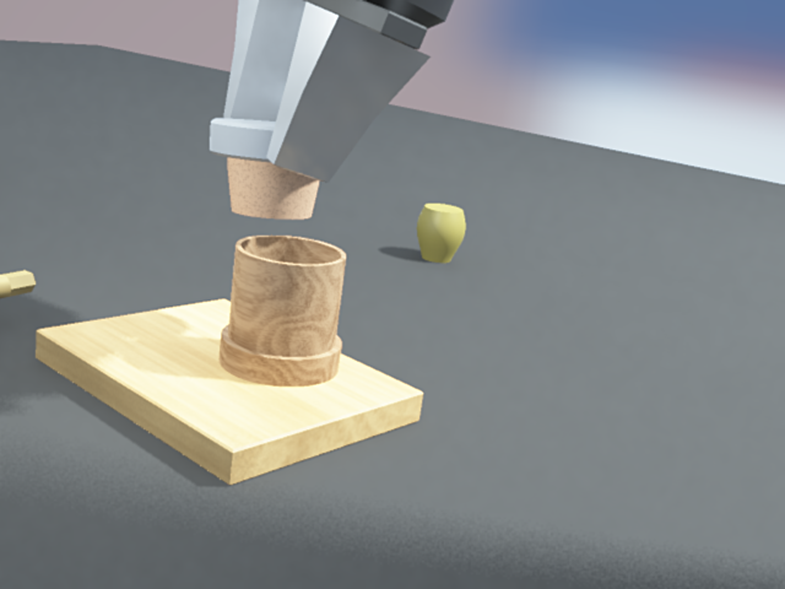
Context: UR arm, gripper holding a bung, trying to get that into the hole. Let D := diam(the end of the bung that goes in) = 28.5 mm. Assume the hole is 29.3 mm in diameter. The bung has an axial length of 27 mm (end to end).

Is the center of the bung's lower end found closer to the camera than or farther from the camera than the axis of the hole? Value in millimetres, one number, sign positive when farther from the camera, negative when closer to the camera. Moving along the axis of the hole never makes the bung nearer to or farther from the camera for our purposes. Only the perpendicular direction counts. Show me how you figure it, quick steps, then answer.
Lower end at (271, 213), hole at (291, 249)
Gap along the axis ≈ 5.2 mm
Pushed straight in, it lands at (270, 229)
Its miss has a component of 17.8 px farther from the camera
Scale that way ≈ 0.81 px/mm
Offset = 17.8 / 0.81 = 22.0 mm
So: +22.0
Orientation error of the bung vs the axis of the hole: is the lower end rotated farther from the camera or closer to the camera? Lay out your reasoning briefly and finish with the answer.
Lower end at (271, 213)
10 mm back along its center line: (273, 180)
If it were straight, that would be at (274, 181)
The difference has a component of 0.5 px farther from the camera
At about 0.61 px/mm, that's 0.5 / 0.61 = 0.8 mm
Its upper end leans asin(0.8 / 10) = 5° that way, so its lower end points closer to the camera
So: Closer
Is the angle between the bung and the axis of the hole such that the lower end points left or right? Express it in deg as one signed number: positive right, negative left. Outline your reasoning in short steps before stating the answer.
Lower end at (271, 213)
10 mm back along its center line: (273, 180)
If it were straight, that would be at (274, 181)
The difference has a component of 1.1 px left
At about 3.29 px/mm, that's 1.1 / 3.29 = 0.3 mm
Its upper end leans asin(0.3 / 10) = 2° that way, so its lower end points right
So: +2
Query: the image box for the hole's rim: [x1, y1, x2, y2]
[240, 236, 341, 264]
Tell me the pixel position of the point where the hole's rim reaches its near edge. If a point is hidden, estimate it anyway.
(290, 263)
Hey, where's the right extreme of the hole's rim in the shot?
(341, 255)
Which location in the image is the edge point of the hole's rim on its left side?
(240, 244)
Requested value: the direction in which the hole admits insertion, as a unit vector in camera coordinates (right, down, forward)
[-0.13, 0.95, 0.29]
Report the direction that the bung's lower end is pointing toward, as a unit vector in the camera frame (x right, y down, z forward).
[-0.09, 0.97, 0.20]
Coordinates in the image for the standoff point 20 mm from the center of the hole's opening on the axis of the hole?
(298, 182)
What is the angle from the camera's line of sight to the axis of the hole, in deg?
75°
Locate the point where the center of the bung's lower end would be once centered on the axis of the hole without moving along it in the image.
(293, 232)
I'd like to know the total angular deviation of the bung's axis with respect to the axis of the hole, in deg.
5°
